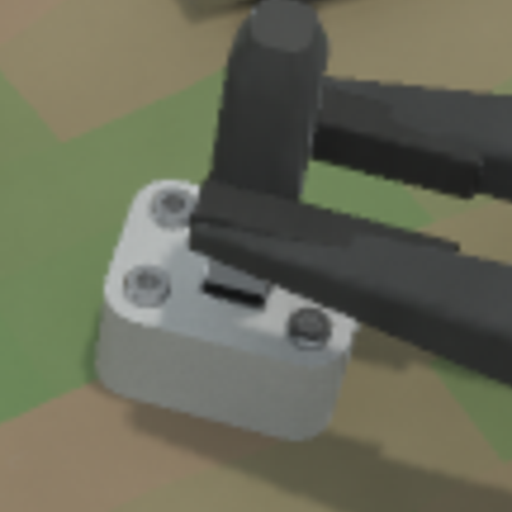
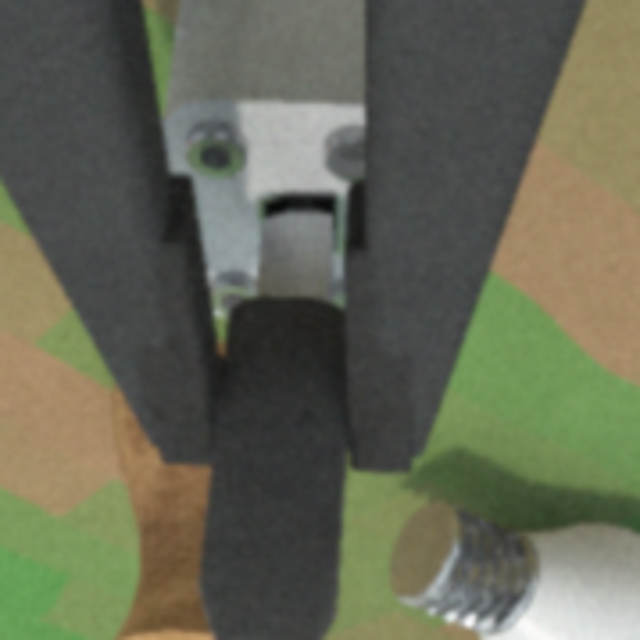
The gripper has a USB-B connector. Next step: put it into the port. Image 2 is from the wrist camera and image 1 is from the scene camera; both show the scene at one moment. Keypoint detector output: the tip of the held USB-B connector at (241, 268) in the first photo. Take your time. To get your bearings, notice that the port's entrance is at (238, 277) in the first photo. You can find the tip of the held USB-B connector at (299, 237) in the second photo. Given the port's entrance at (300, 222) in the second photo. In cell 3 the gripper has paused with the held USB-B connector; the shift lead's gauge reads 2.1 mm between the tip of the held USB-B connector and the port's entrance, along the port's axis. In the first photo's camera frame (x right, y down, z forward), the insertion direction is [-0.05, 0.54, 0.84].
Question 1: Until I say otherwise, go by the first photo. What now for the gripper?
It's lined up and straight, so slide it straight in.
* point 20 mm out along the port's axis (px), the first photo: (255, 182)
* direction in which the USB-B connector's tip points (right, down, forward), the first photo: [-0.05, 0.54, 0.84]
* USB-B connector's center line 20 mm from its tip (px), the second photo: (285, 396)
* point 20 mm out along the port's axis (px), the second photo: (287, 380)
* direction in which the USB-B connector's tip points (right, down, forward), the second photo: [0.05, -0.91, 0.40]
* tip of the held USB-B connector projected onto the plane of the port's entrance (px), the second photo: (300, 222)
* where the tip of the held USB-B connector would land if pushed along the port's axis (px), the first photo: (239, 277)

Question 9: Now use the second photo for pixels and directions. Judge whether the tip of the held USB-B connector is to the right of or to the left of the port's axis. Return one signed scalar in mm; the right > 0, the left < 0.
0.0

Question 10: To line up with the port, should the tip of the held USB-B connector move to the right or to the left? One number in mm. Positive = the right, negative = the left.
0.0
